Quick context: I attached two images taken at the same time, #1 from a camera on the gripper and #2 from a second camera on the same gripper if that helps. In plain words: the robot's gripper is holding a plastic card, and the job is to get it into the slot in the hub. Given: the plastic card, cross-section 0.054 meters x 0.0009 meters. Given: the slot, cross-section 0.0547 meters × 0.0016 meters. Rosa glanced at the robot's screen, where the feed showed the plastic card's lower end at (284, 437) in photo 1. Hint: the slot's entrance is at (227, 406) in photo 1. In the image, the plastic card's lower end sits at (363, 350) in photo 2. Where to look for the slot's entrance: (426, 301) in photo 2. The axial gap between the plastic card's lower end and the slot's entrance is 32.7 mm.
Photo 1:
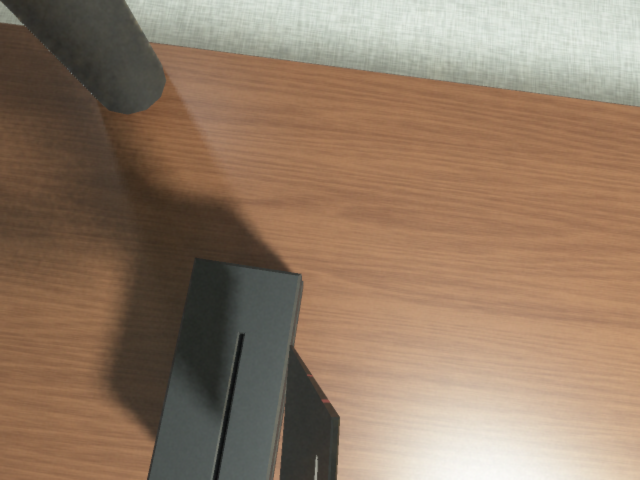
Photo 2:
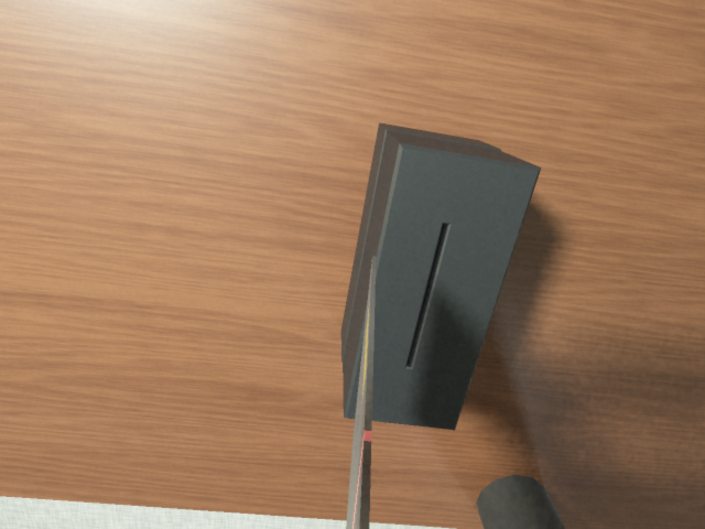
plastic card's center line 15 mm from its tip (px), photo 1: (286, 455)
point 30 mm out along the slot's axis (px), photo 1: (208, 428)
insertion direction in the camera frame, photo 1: [-0.04, 0.20, 0.98]
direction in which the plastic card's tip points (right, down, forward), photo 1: [-0.13, 0.18, 0.98]
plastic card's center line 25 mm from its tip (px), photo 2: (359, 415)
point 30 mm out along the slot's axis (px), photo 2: (446, 351)
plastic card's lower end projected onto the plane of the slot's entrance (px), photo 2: (358, 295)
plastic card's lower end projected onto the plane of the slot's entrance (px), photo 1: (288, 412)
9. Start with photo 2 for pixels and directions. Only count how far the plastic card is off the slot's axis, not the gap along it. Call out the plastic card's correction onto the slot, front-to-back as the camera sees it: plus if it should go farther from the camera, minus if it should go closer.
+8.3 mm
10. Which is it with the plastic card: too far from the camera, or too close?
Too close to the camera, 8.3 mm.
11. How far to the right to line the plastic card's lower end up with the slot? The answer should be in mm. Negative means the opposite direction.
21.7
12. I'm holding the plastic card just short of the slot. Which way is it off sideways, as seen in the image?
Left.
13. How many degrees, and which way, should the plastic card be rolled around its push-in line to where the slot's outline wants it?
4.8° clockwise.
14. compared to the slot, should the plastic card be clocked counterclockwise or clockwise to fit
clockwise
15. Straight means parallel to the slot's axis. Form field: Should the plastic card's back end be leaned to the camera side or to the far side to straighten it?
The back end should be leaned 2.4° to the far side.
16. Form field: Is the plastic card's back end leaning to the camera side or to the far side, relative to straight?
The back end leans 2.4° to the camera side.
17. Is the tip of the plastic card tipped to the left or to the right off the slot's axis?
right
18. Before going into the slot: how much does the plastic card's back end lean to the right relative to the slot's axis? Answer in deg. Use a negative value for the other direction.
-4.6
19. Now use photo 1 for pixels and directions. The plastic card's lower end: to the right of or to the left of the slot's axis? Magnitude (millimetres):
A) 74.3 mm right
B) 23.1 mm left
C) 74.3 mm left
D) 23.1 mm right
D
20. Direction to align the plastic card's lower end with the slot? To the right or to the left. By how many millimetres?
left, 23.1 mm
